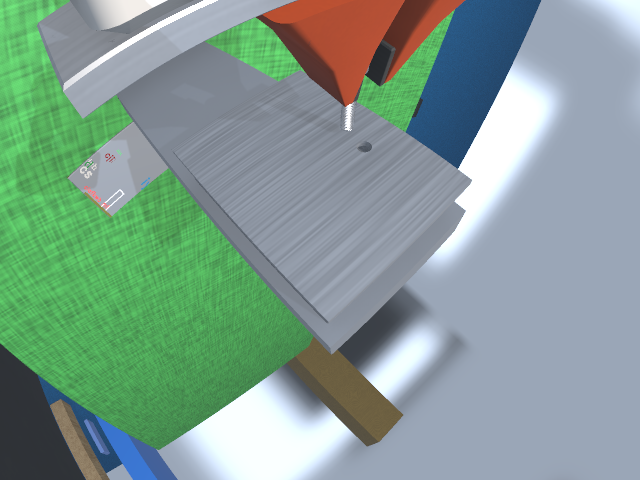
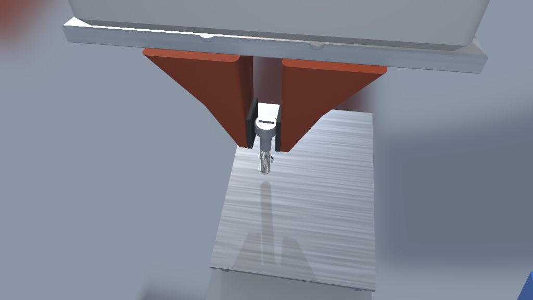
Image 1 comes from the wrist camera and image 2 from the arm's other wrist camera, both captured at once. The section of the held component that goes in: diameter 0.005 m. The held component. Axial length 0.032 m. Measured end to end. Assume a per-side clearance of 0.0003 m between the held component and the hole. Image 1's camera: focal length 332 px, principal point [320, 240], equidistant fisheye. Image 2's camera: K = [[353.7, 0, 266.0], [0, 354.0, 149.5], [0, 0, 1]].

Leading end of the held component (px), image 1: [346, 126]
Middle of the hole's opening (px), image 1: [364, 146]
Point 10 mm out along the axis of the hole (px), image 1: [365, 126]
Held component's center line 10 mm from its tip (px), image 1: [348, 107]
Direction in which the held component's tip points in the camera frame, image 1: [0.00, 0.36, 0.93]
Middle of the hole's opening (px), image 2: [268, 159]
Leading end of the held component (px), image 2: [265, 170]
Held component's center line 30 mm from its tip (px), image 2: [266, 126]
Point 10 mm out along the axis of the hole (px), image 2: [267, 148]
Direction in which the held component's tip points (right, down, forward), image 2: [-0.02, 0.65, 0.76]
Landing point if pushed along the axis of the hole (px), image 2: [265, 174]
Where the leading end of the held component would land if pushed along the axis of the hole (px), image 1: [346, 134]

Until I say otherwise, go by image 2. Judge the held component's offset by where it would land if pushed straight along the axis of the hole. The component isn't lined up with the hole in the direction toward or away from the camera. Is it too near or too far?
Too near

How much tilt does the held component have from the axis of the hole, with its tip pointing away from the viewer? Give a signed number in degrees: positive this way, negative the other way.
-7

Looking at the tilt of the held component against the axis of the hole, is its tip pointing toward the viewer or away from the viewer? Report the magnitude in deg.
Toward, 7°

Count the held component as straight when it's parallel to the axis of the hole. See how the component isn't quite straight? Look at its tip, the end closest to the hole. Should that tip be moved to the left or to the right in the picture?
Right

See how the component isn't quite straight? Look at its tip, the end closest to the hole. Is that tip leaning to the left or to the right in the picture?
Left
